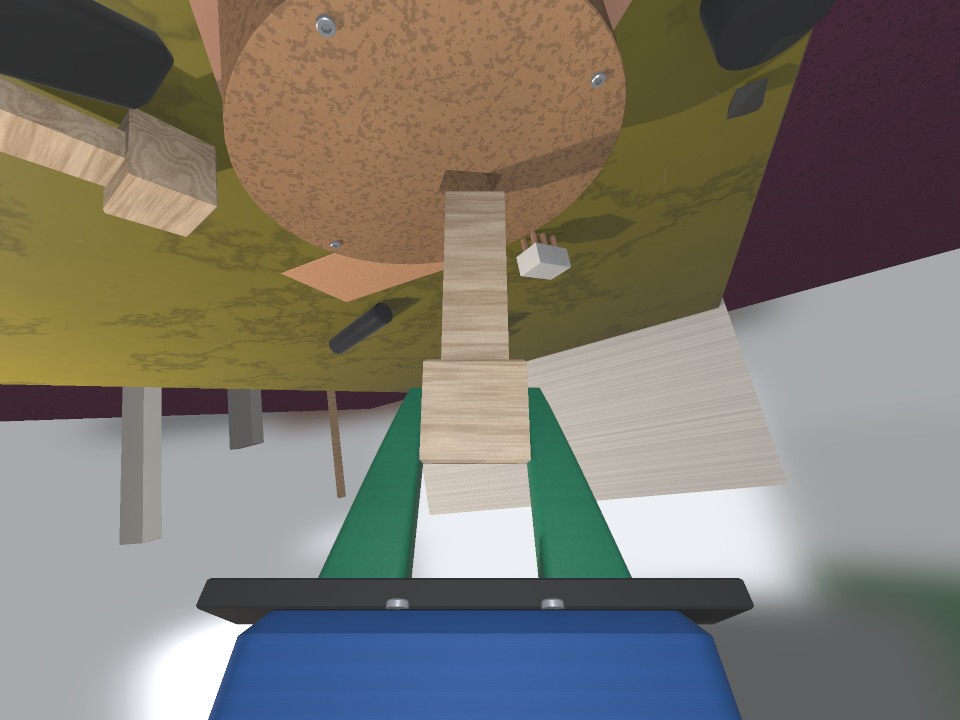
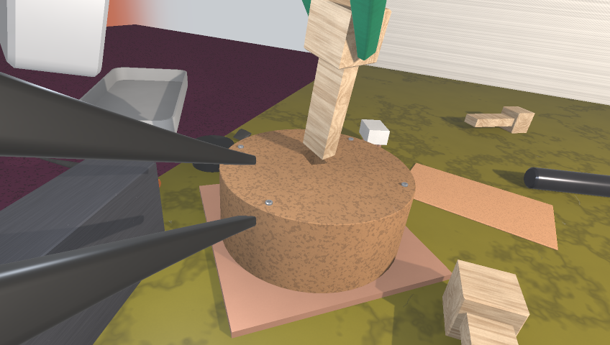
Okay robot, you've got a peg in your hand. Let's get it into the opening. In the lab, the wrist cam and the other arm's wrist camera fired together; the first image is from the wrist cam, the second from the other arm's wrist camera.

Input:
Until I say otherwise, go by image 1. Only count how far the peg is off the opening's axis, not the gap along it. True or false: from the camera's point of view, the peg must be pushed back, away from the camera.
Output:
False

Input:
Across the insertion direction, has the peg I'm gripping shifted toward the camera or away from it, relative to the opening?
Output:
It has shifted away from the camera.

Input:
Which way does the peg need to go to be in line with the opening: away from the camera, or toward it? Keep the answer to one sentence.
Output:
It needs to go toward the camera.

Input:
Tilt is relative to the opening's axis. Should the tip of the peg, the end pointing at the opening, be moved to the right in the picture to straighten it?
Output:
No

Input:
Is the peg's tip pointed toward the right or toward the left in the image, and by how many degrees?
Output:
Toward the right, 10°

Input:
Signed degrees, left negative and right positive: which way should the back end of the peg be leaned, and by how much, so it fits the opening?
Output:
+10°

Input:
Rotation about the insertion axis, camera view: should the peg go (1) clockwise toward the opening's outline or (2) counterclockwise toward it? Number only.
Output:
1

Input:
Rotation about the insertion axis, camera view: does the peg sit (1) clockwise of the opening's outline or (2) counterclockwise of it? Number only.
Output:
2

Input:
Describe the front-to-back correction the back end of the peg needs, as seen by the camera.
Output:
Leaning away from the camera

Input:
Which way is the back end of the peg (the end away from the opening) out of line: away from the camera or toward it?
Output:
Toward it
